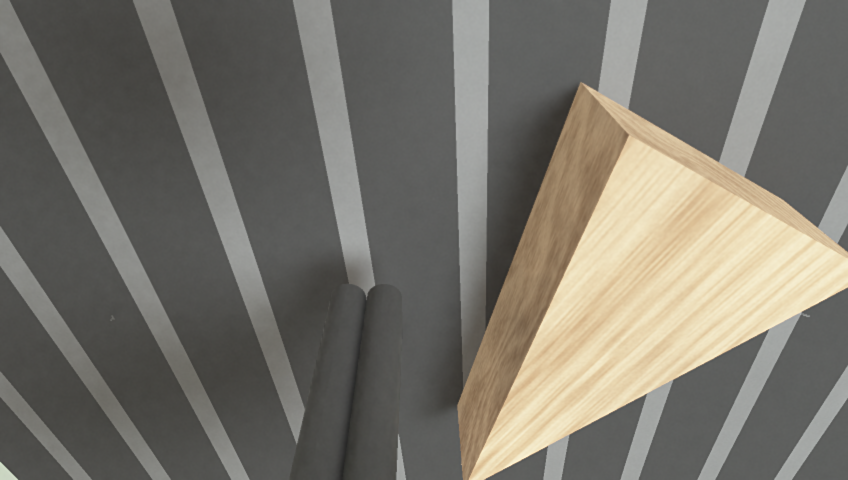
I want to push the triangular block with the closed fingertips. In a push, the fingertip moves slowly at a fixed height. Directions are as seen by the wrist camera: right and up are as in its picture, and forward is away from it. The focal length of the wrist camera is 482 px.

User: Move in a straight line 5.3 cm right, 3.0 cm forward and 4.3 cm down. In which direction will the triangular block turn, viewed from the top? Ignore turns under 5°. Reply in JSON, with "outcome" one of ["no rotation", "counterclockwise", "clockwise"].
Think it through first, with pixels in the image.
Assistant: The push goes from [368, 310] to [560, 442].
In the image, it goes mostly right.
The center of mass is at [608, 292]. Projected to the push's height, it's at [614, 305].
The push's line passes below the center of mass.
Pushing right, below the center of mass, turns it counterclockwise.
Answer: {"outcome": "counterclockwise"}

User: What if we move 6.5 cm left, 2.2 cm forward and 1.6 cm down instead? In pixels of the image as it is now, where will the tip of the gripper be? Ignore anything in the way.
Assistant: [140, 356]

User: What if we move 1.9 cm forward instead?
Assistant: [376, 300]
